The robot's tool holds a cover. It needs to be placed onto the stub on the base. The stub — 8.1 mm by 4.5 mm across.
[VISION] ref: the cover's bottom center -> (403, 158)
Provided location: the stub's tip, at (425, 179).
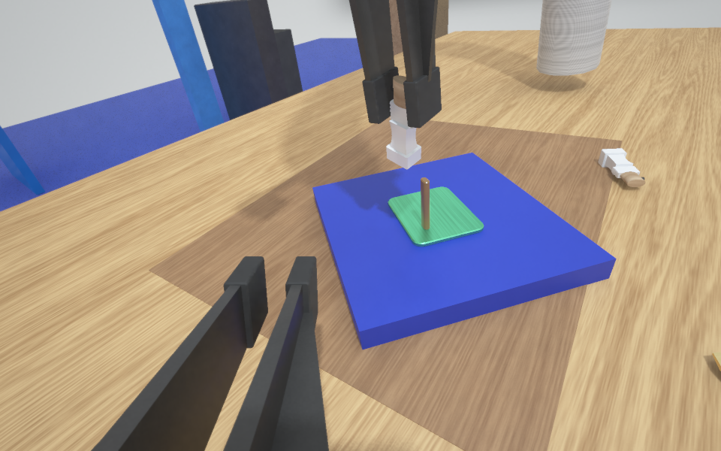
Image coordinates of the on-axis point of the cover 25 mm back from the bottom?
(403, 125)
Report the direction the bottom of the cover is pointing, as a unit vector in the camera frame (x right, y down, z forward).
[0.09, 0.63, 0.77]
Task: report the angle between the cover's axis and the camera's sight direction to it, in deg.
49
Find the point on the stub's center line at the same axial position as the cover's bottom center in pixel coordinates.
(424, 158)
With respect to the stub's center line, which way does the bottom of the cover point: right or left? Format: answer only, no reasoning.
Left
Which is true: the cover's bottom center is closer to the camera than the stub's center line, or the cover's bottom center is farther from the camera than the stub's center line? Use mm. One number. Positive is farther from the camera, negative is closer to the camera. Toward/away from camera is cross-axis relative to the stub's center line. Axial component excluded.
1.1
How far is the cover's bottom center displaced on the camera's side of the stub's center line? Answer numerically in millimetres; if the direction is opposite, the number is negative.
-1.1
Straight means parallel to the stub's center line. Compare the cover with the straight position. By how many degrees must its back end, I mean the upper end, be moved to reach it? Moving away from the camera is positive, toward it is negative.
+16°
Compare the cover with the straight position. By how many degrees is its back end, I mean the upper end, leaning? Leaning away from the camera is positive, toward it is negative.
-16°
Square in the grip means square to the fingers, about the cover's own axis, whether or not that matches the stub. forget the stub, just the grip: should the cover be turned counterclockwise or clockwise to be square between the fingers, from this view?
counterclockwise
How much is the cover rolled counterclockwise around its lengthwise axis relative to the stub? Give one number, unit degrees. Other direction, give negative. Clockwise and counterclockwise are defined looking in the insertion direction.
28
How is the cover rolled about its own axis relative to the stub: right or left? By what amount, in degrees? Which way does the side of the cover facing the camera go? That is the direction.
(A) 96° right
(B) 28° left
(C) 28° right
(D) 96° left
C
